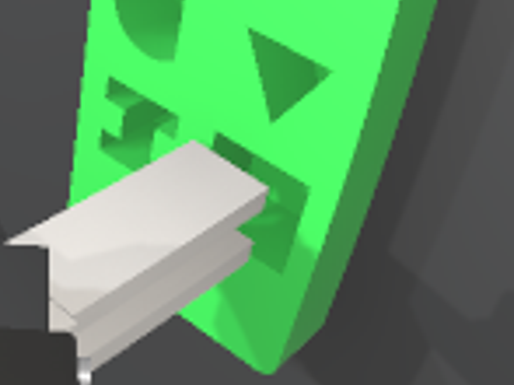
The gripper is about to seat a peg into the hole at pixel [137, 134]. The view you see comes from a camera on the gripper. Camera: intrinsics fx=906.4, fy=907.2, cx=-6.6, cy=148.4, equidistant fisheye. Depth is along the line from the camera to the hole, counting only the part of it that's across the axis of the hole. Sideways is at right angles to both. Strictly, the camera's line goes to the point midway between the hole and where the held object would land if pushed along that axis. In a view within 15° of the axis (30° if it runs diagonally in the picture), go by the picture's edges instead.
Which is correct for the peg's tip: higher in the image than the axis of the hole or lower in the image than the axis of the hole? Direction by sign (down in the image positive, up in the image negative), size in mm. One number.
+20.4

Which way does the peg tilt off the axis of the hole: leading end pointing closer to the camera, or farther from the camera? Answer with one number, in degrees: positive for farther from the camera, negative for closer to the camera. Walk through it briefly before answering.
If it were straight, the peg would be seen about 46° from end-on
It's seen about 47° from end-on
Its back end leans 47 - 46 = 1° farther from the camera, so its leading end points closer to the camera
=> -1

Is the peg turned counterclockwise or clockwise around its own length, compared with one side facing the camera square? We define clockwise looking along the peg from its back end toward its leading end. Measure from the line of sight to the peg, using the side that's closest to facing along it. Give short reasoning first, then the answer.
Across its leading end, its midline runs from [185, 177] to [258, 226]
Square to the camera, that would run from [195, 160] to [246, 241]
So it's rolled about 33° counterclockwise
=> Counterclockwise

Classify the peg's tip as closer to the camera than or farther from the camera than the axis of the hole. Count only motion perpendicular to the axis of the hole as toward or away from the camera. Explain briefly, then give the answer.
Leading end at [221, 201], hole at [137, 134]
Gap along the axis ≈ 1.7 mm
Pushed straight in, it lands at [226, 197]
Its miss has a component of 42.6 px closer to the camera
Scale that way ≈ 3.39 px/mm
Offset = 42.6 / 3.39 = 12.6 mm
=> Closer

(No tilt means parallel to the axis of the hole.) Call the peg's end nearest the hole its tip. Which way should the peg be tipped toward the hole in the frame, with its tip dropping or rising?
rising

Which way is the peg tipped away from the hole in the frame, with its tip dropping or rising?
dropping
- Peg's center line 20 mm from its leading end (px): [152, 244]
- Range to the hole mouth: 18.8 cm
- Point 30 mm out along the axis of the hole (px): [32, 192]
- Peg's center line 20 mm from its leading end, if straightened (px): [155, 246]
